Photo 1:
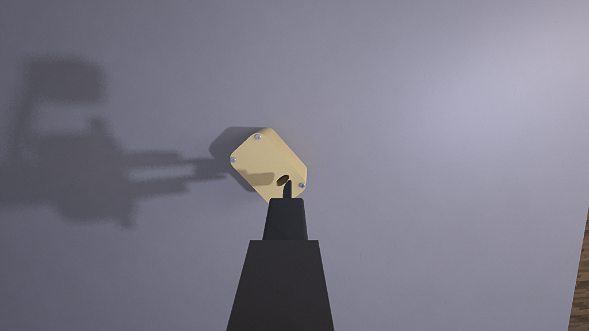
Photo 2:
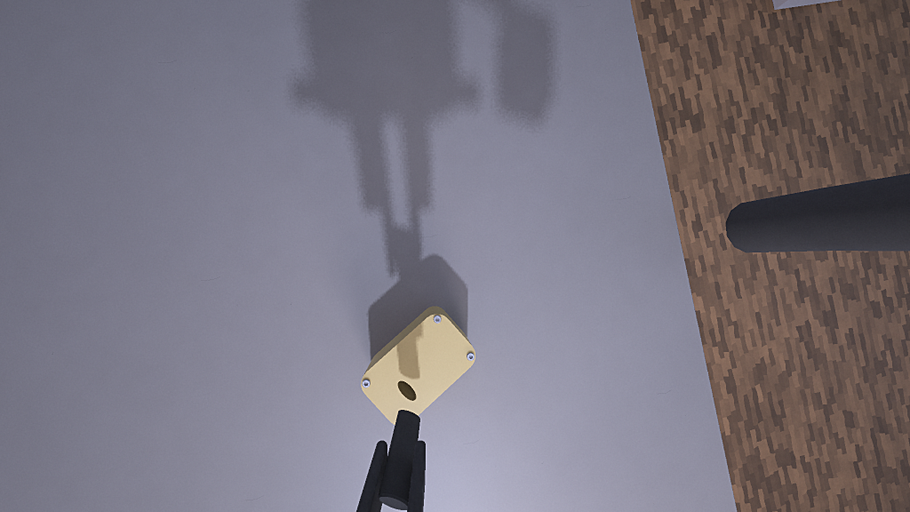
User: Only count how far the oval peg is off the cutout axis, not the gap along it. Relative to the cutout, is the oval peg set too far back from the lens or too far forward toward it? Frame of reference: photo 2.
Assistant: Too far back from the lens, 7.0 mm.
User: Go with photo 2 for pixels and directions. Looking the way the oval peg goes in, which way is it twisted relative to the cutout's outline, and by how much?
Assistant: Counterclockwise, 25°
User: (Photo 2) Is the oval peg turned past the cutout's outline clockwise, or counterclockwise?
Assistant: counterclockwise
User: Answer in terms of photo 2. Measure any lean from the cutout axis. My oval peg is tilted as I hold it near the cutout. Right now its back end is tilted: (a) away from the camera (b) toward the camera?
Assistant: a
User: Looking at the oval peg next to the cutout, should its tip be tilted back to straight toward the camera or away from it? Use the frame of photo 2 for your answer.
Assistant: Its tip should be tilted back away from the camera.
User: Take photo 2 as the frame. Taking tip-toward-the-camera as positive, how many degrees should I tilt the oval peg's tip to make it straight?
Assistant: -6 degrees
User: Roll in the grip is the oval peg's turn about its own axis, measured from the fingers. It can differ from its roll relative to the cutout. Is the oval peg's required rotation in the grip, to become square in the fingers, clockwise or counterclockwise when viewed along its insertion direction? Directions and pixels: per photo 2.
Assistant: Counterclockwise
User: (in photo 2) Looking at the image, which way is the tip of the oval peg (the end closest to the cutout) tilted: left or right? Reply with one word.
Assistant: right
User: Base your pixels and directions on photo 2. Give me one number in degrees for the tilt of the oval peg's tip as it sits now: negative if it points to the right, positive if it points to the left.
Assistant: -2°
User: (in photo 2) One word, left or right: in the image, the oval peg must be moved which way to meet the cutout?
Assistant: left
